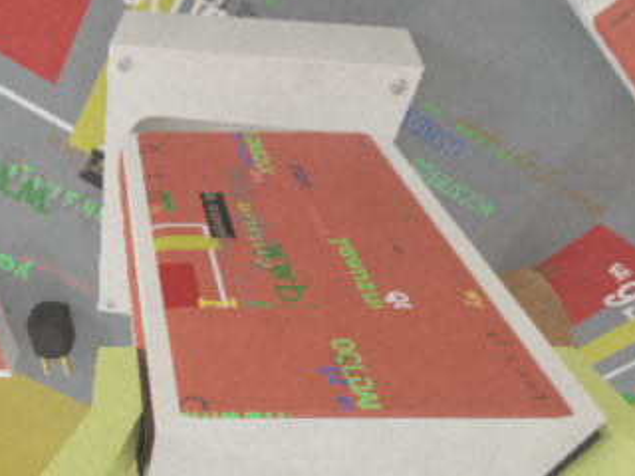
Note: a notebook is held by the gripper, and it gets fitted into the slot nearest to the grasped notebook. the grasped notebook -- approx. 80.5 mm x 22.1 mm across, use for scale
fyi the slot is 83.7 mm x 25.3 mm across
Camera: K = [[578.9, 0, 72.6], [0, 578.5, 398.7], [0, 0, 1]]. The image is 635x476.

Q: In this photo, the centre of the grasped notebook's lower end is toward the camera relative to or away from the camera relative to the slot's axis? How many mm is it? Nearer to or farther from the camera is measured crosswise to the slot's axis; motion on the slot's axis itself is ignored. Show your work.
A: Leading end at (245, 165), slot at (240, 159)
Gap along the axis ≈ 29.0 mm
Pushed straight in, it lands at (247, 124)
Its miss has a component of 34.6 px toward the camera
Scale that way ≈ 2.78 px/mm
Offset = 34.6 / 2.78 = 12.4 mm
Answer: 12.4 mm toward
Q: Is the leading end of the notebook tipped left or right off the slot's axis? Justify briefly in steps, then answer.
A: Leading end at (245, 165)
50 mm back along its center line: (282, 260)
If it were straight, that would be at (240, 260)
The difference has a component of 42.1 px right
At about 4.03 px/mm, that's 42.1 / 4.03 = 10.4 mm
Its back end leans asin(10.4 / 50) = 12° that way, so its leading end points left
Answer: Left
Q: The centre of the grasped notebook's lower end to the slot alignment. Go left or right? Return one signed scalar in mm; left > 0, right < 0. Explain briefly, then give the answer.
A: Leading end at (245, 165), slot at (240, 159)
Gap along the axis ≈ 29.0 mm
Pushed straight in, it lands at (247, 124)
Its miss has a component of 5.2 px right
Scale that way ≈ 2.93 px/mm
Offset = 5.2 / 2.93 = 1.8 mm
Answer: 1.8
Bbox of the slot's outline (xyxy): [126, 115, 364, 200]
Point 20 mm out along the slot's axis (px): (238, 187)
